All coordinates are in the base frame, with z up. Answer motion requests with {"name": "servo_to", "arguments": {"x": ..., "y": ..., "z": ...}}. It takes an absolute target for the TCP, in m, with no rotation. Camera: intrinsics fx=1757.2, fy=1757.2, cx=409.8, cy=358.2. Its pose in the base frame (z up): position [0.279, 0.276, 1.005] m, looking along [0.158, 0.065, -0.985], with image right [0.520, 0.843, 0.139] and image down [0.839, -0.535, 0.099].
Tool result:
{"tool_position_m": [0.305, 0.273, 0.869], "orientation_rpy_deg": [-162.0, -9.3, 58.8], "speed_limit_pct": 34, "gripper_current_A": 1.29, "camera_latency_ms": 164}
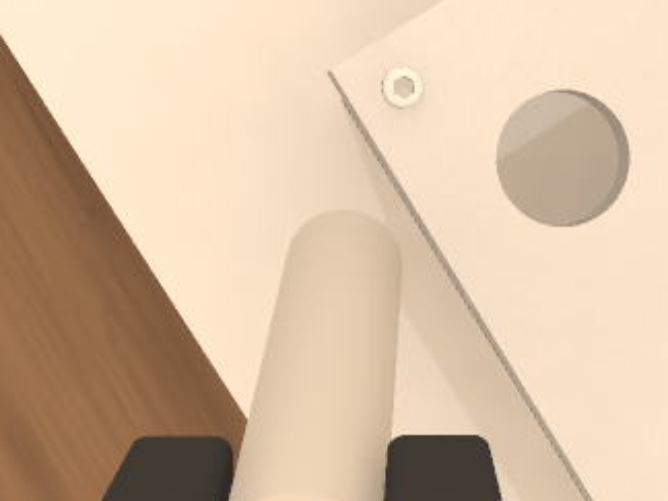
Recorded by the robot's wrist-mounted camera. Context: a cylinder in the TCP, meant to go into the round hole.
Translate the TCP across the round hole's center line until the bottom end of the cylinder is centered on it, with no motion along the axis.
{"name": "servo_to", "arguments": {"x": 0.308, "y": 0.299, "z": 0.869}}

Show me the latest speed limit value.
34%
